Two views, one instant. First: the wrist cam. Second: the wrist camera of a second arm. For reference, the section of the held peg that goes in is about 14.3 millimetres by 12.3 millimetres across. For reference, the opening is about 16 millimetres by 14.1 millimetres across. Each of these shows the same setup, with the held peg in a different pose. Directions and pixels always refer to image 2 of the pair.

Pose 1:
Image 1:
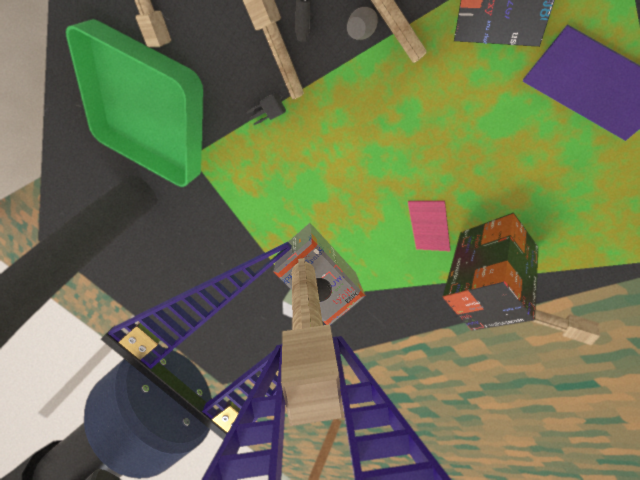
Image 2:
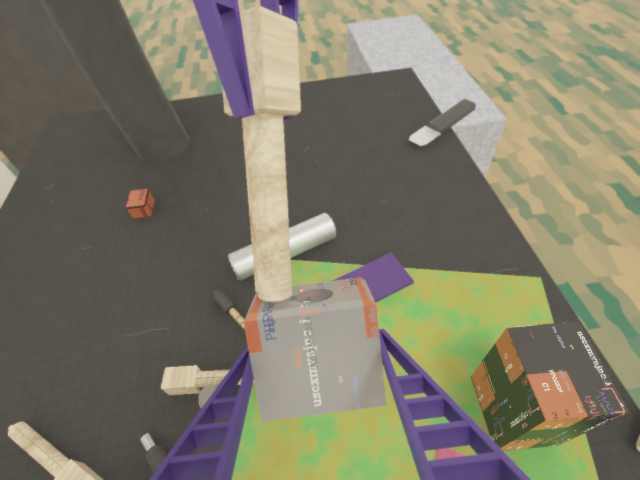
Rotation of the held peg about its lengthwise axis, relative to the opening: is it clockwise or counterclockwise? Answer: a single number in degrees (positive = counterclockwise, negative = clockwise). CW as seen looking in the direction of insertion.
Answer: -34

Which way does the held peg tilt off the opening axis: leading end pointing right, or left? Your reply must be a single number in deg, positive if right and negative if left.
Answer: -5
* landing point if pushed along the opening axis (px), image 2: (276, 299)
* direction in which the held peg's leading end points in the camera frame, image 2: [0.03, 0.97, 0.25]

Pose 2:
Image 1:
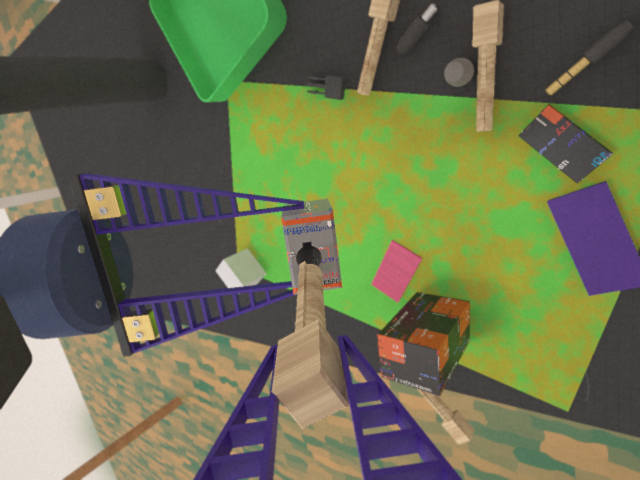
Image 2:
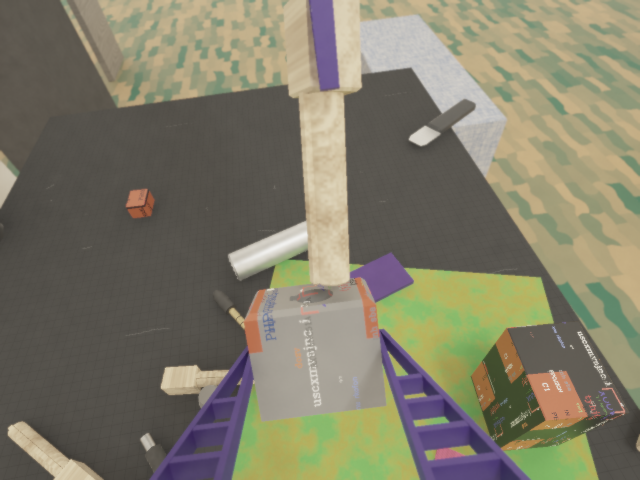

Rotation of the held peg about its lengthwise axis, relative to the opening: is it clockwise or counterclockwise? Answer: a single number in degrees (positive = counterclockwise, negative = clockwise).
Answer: 24

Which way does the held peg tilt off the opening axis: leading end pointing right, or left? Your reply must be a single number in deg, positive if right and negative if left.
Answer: -4
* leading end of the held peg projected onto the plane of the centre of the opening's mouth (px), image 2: (334, 293)
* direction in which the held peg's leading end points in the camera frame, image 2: [0.05, 0.97, 0.24]

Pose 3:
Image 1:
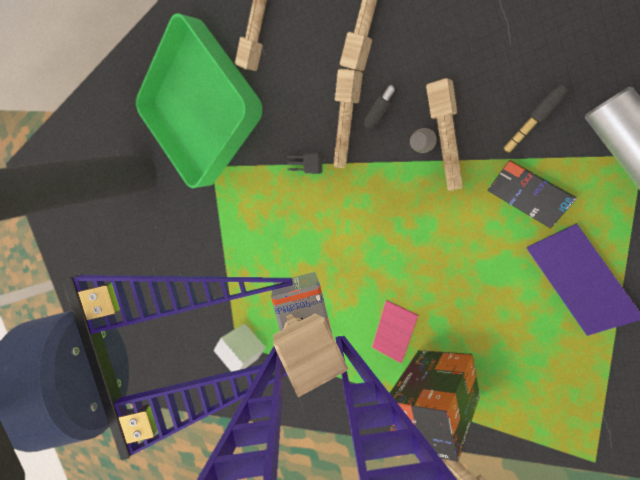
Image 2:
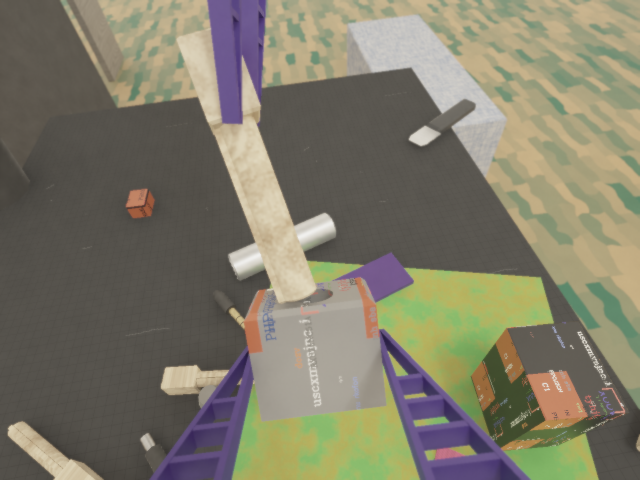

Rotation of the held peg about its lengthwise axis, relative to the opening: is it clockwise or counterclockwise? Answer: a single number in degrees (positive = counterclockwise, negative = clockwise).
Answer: 11

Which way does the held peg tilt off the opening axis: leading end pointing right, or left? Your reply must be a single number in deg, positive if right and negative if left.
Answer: 12
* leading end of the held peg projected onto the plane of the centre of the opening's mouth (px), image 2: (301, 300)
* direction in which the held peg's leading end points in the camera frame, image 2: [0.34, 0.94, 0.10]

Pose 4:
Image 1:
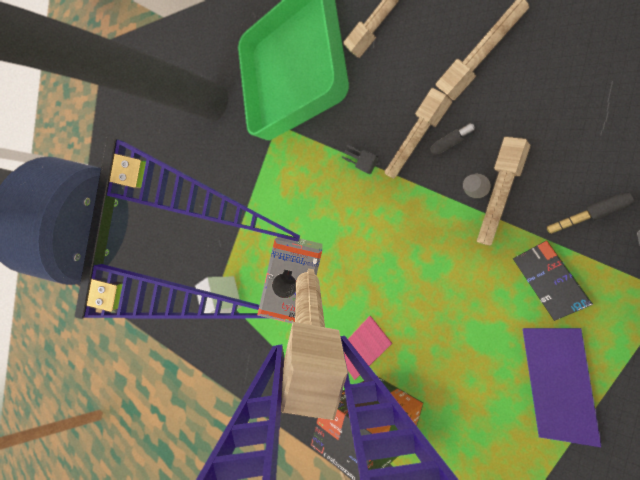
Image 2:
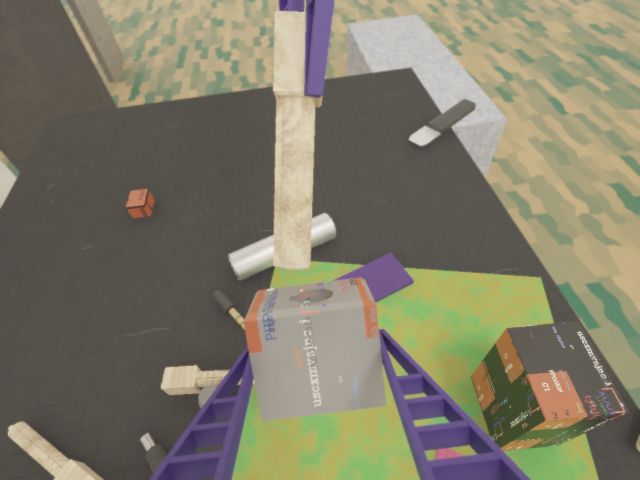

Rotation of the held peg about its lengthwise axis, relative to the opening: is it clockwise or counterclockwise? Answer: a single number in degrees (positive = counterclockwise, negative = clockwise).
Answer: 1

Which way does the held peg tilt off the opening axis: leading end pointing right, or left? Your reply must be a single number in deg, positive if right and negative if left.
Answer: -10
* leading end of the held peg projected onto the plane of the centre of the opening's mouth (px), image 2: (297, 287)
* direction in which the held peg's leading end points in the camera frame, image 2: [-0.03, 0.99, 0.10]

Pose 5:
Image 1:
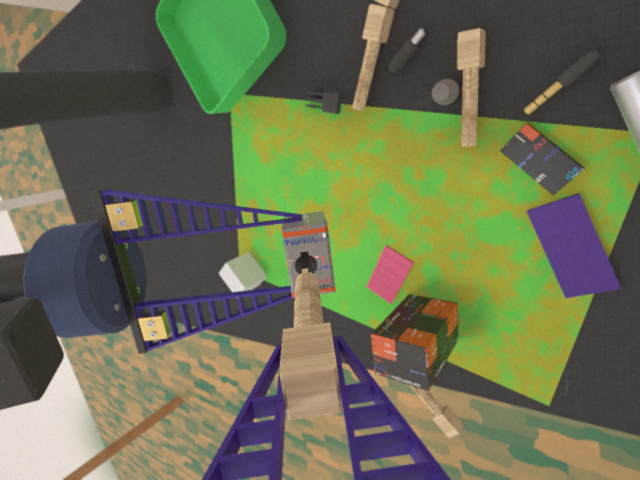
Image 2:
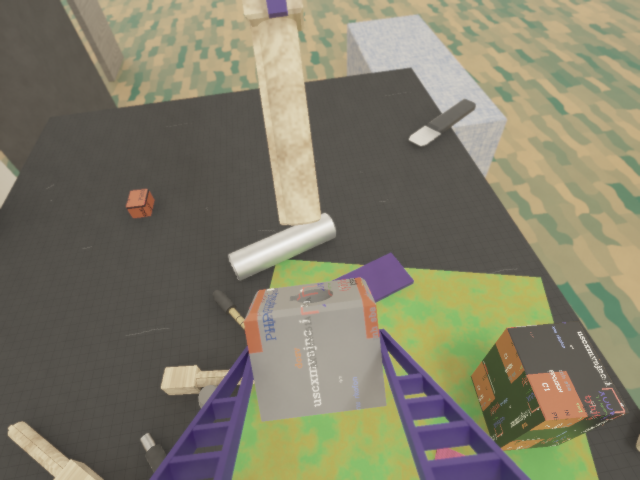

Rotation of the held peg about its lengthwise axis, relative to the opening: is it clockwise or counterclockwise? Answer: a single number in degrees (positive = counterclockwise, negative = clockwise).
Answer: 0

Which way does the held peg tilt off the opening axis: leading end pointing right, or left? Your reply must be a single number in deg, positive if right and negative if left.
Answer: 0
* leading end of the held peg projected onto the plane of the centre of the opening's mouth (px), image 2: (314, 295)
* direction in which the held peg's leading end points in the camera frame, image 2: [0.13, 0.97, 0.20]
